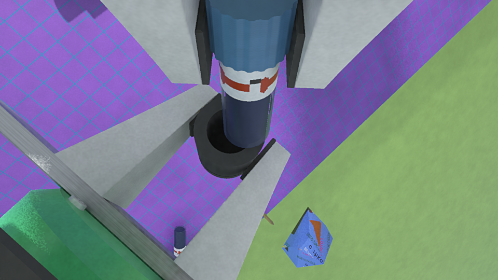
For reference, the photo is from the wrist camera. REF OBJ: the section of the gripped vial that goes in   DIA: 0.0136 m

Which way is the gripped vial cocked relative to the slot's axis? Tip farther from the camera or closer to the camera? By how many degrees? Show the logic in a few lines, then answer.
If it were straight, the gripped vial would be seen about 16° from end-on
It's seen about 32° from end-on
Its back end leans 32 - 16 = 16° farther from the camera, so its tip points closer to the camera
So: 16 degrees closer

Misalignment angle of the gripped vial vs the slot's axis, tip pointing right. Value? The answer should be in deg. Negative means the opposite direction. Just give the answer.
8

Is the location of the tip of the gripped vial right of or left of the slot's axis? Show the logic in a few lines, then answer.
Tip at (246, 129), slot at (230, 130)
Gap along the axis ≈ 1.9 mm
Pushed straight in, it lands at (246, 131)
Its miss has a component of 15.6 px right
Scale that way ≈ 3.3 px/mm
Offset = 15.6 / 3.3 = 4.7 mm
So: Right
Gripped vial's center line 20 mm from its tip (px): (248, 87)
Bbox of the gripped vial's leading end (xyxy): [226, 112, 267, 147]
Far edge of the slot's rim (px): (235, 109)
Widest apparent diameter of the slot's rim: 47 px
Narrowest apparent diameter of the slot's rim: 45 px
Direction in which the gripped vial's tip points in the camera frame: [-0.02, 0.50, 0.86]
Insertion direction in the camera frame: [-0.10, 0.23, 0.97]
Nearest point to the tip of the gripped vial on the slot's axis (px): (230, 128)
